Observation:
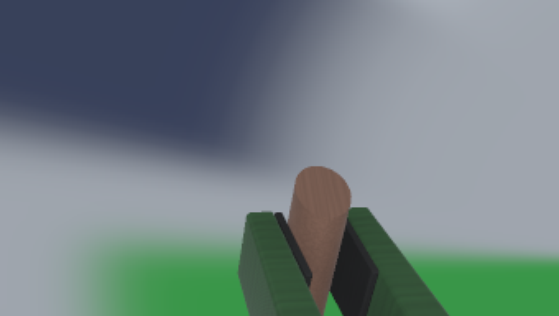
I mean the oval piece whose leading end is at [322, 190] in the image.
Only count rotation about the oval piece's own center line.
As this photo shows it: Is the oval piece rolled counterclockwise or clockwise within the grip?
clockwise

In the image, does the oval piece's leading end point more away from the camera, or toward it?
toward

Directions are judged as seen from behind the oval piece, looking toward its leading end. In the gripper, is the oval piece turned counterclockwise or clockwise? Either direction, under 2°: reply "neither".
counterclockwise
